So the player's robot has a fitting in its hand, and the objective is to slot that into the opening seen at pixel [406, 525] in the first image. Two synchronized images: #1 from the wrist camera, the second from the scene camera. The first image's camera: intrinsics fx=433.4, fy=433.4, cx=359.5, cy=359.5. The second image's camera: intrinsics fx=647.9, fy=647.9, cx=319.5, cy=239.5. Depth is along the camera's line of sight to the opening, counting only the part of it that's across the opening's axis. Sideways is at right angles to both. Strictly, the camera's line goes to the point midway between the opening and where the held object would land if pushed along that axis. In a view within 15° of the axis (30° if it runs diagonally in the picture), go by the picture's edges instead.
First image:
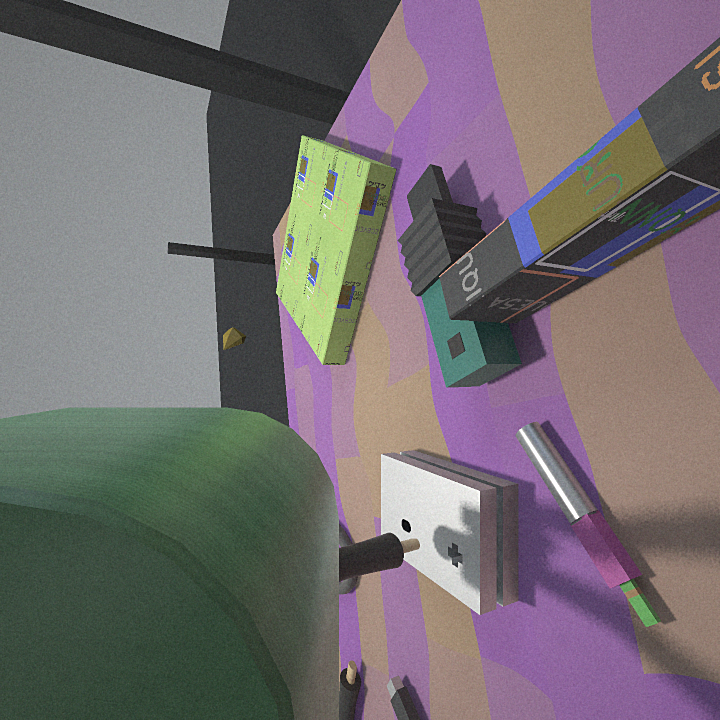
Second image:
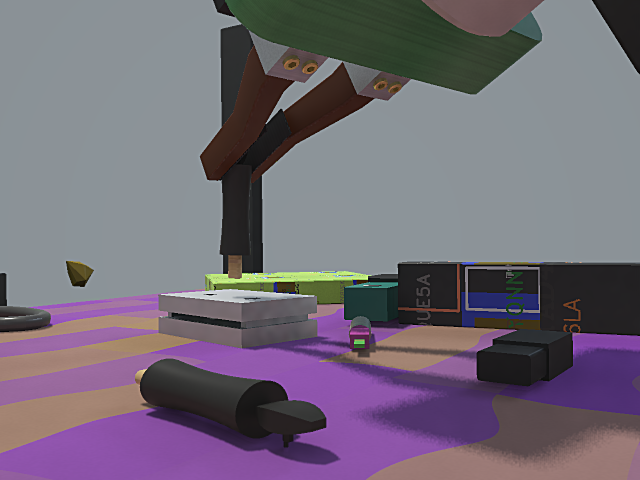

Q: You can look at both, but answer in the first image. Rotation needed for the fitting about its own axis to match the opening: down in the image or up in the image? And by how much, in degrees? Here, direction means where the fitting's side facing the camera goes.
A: down, 21 degrees

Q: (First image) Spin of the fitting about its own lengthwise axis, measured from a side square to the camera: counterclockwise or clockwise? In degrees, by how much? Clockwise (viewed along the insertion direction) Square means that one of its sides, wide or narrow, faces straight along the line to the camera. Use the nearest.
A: clockwise, 7 degrees

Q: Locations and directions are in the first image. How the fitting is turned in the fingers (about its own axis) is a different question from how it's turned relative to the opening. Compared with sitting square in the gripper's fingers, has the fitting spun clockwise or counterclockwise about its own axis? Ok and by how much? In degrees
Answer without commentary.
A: counterclockwise, 21 degrees

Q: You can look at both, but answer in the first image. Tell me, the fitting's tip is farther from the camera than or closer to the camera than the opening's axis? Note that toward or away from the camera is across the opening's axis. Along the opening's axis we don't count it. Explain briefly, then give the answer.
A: The first image: leading end at (415, 543), opening at (406, 525)
The second image: leading end at (234, 278), opening at (210, 294)
Let g be the gap along the axis, d the offset away from the first image's camera, and s the offset downward in the first image
s ≈ 6.8 mm
In the first image it looks -1.7 mm out along the axis: 0.85 g + 0.52 d - 0.01 s = -1.7
In the second image it looks 10.2 mm across the axis (right is positive): -0.87 d - 0.5 s = 10.2
Solving: g = 7.6 mm, d = -15.6 mm
Final answer: closer

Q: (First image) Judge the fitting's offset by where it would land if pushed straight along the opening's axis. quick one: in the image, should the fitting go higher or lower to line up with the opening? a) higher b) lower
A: a

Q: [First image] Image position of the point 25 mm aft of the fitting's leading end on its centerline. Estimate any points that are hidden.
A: (354, 560)

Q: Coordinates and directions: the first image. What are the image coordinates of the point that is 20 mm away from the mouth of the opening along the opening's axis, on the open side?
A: (362, 535)

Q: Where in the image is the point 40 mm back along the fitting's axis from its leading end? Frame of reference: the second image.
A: (236, 182)

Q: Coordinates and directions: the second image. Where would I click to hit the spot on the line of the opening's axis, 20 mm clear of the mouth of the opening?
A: (209, 249)

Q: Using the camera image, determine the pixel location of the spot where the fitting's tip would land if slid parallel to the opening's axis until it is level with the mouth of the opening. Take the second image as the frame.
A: (235, 296)

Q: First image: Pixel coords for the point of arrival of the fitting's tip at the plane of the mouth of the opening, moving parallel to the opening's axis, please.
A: (432, 539)

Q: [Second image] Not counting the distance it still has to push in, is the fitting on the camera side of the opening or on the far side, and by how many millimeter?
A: On the camera side, 13.6 mm.

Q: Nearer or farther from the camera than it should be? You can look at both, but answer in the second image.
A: nearer
